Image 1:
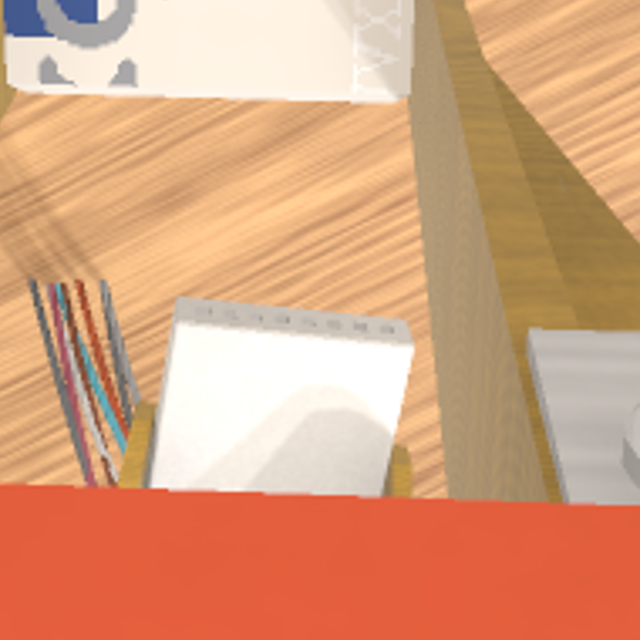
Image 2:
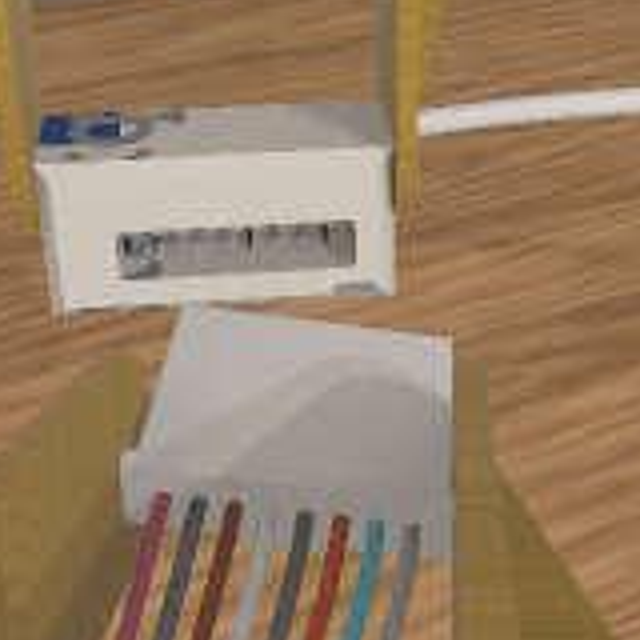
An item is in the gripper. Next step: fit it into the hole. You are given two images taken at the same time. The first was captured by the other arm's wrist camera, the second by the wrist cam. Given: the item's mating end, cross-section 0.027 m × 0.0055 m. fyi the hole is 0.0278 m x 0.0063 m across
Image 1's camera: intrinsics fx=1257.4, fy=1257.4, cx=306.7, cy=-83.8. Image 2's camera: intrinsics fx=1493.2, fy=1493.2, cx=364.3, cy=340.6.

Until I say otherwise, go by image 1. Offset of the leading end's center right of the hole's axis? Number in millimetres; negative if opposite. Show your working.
Leading end at (295, 320), hole at (235, 65)
Gap along the axis ≈ 28.6 mm
Pushed straight in, it lands at (299, 79)
Its miss has a component of 63.6 px right
Scale that way ≈ 9.2 px/mm
Offset = 63.6 / 9.2 = 6.9 mm
So: +6.9
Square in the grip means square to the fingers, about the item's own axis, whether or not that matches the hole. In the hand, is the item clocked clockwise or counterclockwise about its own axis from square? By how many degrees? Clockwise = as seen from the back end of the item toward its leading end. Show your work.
Across its leading end, its midline runs from (175, 308) to (411, 332)
Square in the fingers, that would run from (176, 299) to (413, 340)
So it's rolled about 7° clockwise
So: Clockwise, 7°
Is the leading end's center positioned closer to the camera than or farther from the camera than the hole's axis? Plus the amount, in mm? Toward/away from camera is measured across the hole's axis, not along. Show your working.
Image 1: leading end at (295, 320), hole at (235, 65)
Image 2: leading end at (315, 343), hole at (237, 250)
Let g be the gap along the axis, d the offset away from image 1's camera, and s the offset to the right in image 1
s ≈ 6.9 mm
In image 1 it looks 28.4 mm out along the axis: 0.94 g - 0.34 d + 0.01 s = 28.4
In image 2 it looks 9.6 mm out along the axis: 0.46 g + 0.89 d + 0.05 s = 9.6
Solving: g = 28.6 mm, d = -4.4 mm
So: Closer, 4.4 mm
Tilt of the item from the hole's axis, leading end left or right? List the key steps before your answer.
Leading end at (295, 320)
20 mm back along its center line: (265, 471)
If it were straight, that would be at (292, 475)
The difference has a component of 26.7 px left
At about 8.61 px/mm, that's 26.7 / 8.61 = 3.1 mm
Its back end leans asin(3.1 / 20) = 9° that way, so its leading end points right
So: Right
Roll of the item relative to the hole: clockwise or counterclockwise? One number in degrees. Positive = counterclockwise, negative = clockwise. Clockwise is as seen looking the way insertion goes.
-7
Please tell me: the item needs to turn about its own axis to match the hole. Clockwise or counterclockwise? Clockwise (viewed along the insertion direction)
Counterclockwise
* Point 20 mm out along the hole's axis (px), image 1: (234, 231)
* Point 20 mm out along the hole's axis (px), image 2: (242, 337)
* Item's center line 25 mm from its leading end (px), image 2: (290, 496)
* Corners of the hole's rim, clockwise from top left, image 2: (114, 233), (355, 219), (356, 267), (120, 280)
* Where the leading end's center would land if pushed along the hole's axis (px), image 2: (297, 216)
